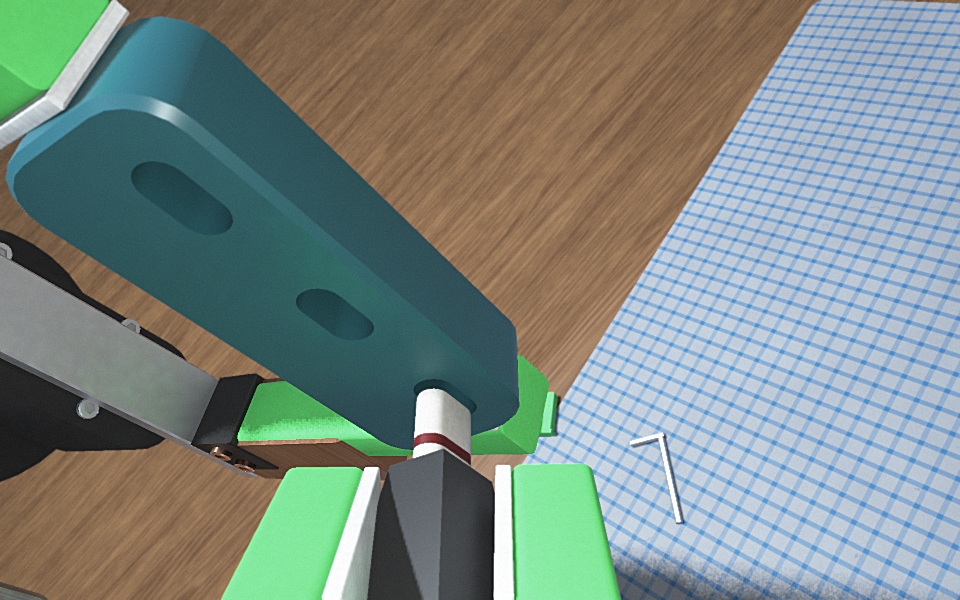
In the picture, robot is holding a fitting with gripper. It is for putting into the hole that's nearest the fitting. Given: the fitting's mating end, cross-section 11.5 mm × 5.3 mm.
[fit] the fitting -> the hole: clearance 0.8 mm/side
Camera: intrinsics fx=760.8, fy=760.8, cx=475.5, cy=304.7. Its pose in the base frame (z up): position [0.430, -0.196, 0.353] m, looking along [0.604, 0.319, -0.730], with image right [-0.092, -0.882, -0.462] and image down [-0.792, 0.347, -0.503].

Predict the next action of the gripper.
It's lined up and straight, so slide it straight in.

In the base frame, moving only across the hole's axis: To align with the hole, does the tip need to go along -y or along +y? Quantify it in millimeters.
0 mm

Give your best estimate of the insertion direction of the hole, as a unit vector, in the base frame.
[1.00, -0.08, -0.06]

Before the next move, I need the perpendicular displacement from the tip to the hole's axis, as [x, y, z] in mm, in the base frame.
[0.0, 0.0, -0.2]

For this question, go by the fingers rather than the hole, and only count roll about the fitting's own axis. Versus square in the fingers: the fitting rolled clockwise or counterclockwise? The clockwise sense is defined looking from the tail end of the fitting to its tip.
counterclockwise

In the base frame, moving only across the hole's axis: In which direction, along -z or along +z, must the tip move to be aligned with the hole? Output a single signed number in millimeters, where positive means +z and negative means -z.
0

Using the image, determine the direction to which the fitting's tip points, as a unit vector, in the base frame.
[0.99, -0.08, -0.07]

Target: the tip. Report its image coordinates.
[444, 405]

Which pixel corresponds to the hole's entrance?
[445, 399]

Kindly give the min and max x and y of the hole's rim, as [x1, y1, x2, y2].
[413, 379, 476, 417]

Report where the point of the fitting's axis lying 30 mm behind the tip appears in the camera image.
[437, 588]

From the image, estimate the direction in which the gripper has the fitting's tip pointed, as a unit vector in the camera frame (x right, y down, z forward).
[0.01, -0.78, 0.63]

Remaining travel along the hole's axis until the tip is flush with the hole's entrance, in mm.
1 mm

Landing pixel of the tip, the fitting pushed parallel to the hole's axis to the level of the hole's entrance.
[444, 398]
